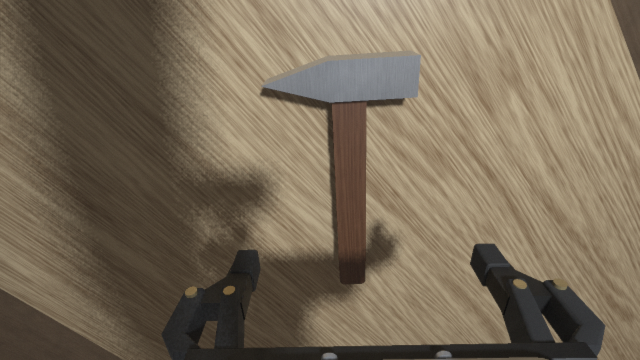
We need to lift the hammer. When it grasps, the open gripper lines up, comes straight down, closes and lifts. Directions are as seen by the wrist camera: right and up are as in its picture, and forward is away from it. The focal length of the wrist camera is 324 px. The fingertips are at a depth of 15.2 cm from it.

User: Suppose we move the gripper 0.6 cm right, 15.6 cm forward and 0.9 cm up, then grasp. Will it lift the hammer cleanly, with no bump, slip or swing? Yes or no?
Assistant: No

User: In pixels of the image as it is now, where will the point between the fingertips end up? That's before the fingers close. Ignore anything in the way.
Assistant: (348, 208)
